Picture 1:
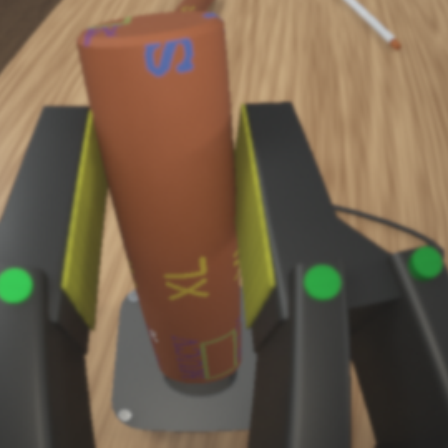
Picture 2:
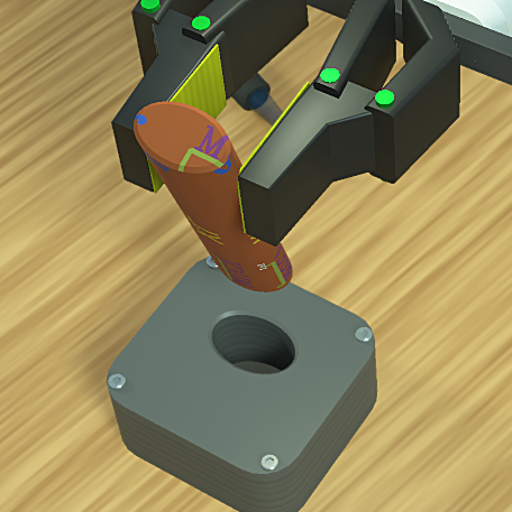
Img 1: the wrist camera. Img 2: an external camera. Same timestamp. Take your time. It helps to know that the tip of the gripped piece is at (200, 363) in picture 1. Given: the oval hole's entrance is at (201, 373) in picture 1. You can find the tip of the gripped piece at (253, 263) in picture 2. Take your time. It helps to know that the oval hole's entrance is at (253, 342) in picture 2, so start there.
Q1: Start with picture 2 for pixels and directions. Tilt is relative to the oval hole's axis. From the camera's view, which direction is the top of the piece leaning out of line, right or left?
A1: Left

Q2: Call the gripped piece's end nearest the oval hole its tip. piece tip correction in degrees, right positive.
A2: -7

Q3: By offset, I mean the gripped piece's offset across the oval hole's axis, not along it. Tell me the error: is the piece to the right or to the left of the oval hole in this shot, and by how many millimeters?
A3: To the right, 3.4 millimeters

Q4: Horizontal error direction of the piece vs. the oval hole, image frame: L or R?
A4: R

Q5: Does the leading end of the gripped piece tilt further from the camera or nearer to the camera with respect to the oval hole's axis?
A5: further

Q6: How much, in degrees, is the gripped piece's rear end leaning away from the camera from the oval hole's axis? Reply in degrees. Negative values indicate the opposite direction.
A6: -19

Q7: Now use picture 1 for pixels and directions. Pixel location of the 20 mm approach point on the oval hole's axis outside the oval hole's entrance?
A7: (204, 365)

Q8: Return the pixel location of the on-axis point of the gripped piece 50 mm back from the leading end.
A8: (183, 256)

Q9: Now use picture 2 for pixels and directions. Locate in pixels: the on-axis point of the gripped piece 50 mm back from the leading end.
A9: (221, 207)

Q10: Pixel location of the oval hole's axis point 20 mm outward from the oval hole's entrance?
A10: (247, 303)

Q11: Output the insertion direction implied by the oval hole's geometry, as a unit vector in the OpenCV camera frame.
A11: [0.02, 0.59, 0.81]

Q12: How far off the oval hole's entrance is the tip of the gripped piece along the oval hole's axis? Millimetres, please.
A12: 38.1 mm

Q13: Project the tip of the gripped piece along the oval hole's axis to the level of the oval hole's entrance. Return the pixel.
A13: (264, 339)

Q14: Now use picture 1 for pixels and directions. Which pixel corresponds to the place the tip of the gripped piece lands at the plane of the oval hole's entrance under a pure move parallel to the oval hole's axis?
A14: (195, 379)

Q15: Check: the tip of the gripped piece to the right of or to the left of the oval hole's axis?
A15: left
